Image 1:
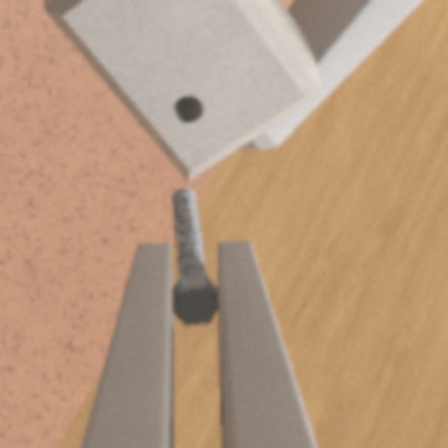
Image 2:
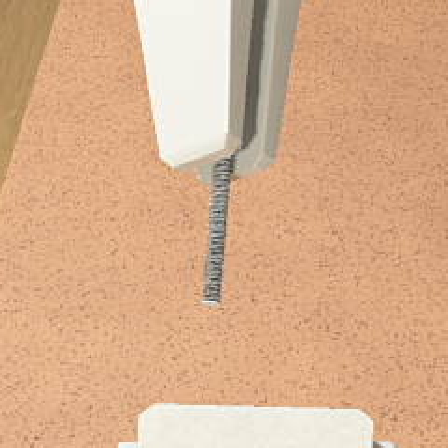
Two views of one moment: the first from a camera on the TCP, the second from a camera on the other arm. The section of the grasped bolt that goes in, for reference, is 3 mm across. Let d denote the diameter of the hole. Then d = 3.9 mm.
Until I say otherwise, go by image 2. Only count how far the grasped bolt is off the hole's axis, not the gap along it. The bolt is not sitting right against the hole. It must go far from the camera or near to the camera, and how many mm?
Near to the camera, by 3 mm.

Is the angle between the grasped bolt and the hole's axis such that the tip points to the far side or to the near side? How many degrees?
4 degrees to the far side

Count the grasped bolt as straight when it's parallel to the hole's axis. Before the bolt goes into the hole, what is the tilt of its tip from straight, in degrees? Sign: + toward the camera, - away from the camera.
-4°

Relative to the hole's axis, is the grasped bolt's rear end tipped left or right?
Right
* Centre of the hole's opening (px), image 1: (188,109)
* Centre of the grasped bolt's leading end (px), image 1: (183,198)
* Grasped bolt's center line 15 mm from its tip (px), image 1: (190,256)
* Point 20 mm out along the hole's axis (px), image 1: (193,183)
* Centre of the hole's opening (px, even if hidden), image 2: (218,418)
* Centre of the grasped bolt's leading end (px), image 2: (211,304)
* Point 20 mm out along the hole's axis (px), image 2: (223,284)
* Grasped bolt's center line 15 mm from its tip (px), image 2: (218,205)
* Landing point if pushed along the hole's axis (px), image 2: (207,420)
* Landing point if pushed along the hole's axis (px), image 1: (179,131)

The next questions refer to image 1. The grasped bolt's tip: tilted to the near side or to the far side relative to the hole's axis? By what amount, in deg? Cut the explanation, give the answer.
4 degrees to the far side
